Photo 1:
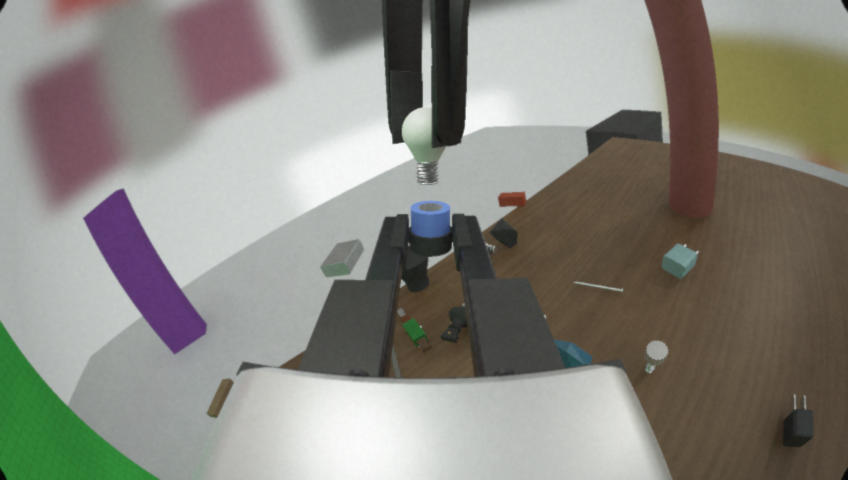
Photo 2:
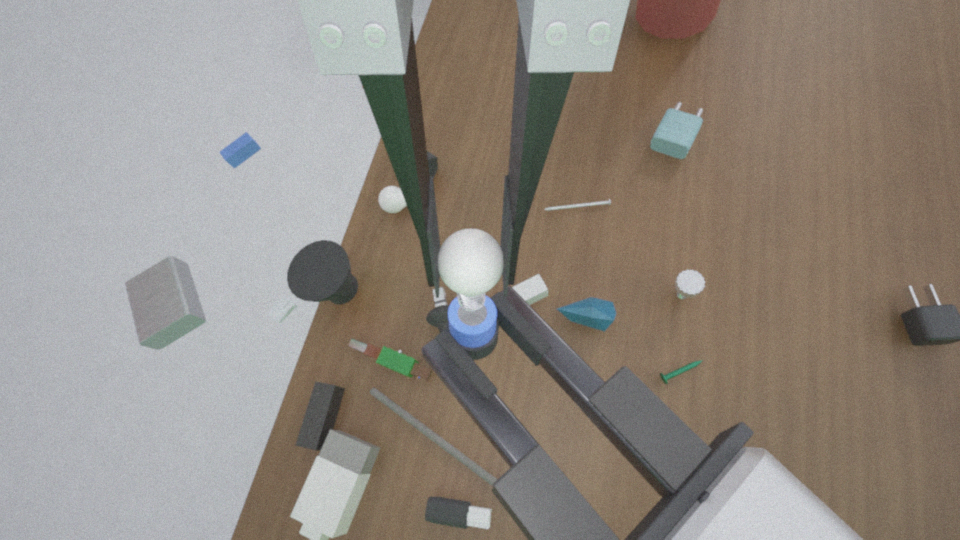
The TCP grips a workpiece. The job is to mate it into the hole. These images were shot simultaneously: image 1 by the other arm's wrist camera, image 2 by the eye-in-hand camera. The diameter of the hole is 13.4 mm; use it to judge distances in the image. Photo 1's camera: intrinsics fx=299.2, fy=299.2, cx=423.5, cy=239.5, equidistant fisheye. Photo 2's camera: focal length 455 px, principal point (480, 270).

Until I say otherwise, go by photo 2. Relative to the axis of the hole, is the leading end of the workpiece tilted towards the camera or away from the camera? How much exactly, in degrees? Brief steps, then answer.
If it were straight, the workpiece would be seen about 31° from end-on
It's seen about 31° from end-on
Its rear end leans 31 - 31 = 0°
=> 0 degrees
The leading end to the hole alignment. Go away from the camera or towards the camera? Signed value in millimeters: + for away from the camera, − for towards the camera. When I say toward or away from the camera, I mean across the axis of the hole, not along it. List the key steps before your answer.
Photo 2: leading end at (471, 299), hole at (472, 312)
Photo 1: leading end at (427, 182), hole at (430, 207)
Let g be the gap along the axis, d the offset away from photo 2's camera, and s the offset to the right in photo 2
s ≈ -0.2 mm
In photo 2 it looks 5.5 mm out along the axis: 0.49 g + 0.87 d = 5.5
In photo 1 it looks 13.0 mm out along the axis: 0.94 g + 0.27 d - 0.21 s = 13.0
Solving: g = 14.3 mm, d = -1.7 mm
=> 1.7
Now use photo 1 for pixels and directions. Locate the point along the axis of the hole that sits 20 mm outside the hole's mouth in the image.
(429, 171)
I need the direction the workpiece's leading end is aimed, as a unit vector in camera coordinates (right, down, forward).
[0.02, 0.90, 0.44]
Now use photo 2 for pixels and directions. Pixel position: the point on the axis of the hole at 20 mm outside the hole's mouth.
(471, 288)
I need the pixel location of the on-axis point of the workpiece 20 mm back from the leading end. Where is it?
(471, 272)
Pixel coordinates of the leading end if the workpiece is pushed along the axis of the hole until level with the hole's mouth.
(471, 316)
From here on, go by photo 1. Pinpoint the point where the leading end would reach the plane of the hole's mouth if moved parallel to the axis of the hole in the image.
(427, 207)
